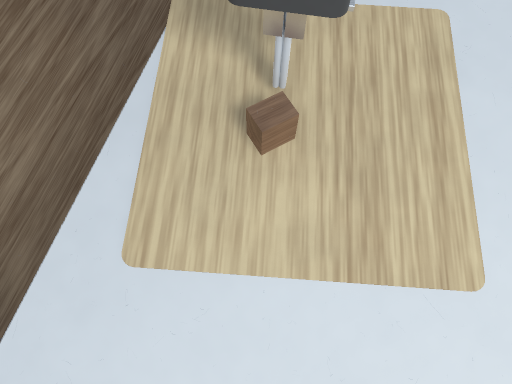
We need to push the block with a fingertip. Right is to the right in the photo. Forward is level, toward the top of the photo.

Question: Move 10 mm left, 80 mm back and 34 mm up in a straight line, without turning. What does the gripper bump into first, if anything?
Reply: The block
